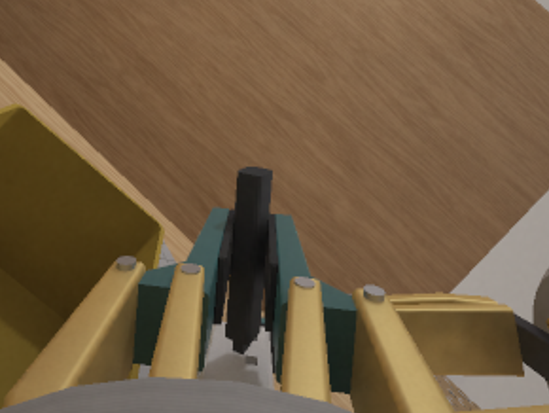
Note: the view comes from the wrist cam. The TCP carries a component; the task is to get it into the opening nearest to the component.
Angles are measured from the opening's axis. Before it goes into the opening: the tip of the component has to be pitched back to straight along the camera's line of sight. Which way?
Toward the lens
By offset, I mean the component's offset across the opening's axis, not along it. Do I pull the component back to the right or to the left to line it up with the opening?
right
